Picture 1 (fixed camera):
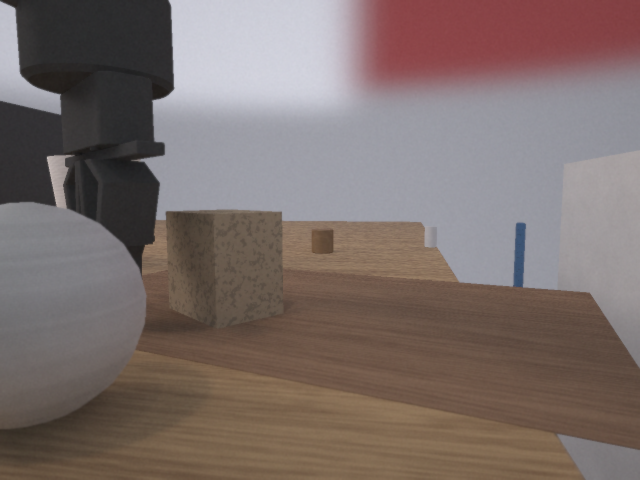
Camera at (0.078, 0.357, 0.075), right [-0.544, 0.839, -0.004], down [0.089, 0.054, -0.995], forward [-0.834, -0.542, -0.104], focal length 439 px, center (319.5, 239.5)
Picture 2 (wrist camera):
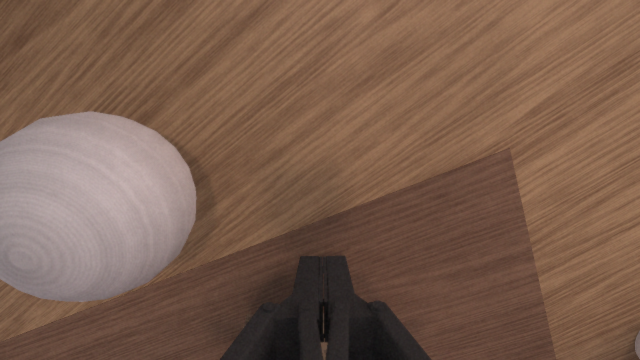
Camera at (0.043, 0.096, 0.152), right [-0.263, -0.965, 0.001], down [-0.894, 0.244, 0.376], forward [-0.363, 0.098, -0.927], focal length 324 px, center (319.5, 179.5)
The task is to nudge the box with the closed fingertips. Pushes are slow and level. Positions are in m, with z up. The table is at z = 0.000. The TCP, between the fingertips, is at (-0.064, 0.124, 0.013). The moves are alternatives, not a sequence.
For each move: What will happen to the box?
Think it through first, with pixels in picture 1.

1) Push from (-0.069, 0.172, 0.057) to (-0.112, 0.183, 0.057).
Center of mass: (223, 261)
Path: (175, 229) to (247, 224)
Looking along the push, its line passes 0.030 m right of the center of mass.
Pushing on the right turns it counterclockwise.
Answer: It slides, and turns counterclockwise by about 40° (seen from above).

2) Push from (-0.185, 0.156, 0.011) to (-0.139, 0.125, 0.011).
Center of mass: (223, 261)
Path: (287, 277) to (214, 283)
Looking along the push, its line passes 0.035 m right of the center of mass.
Pushing on the right turns it counterclockwise.
Answer: It slides, and turns counterclockwise by about 15° (seen from above).
